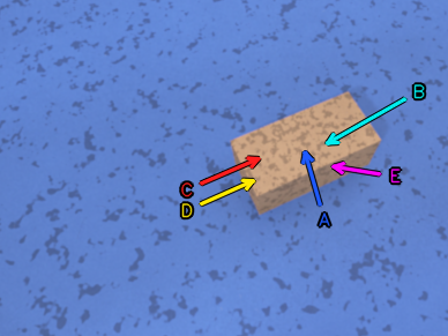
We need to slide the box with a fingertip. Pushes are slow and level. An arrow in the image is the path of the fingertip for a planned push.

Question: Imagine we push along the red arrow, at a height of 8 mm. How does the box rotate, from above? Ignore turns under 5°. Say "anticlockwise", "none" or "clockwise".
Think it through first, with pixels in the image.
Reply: The push goes from [201, 183] to [258, 158].
In the image, it goes mostly right.
The center of mass is at [303, 153]. Projected to the push's height, it's at [302, 160].
The push's line passes above the center of mass.
Pushing right, above the center of mass, turns it clockwise.
Answer: clockwise
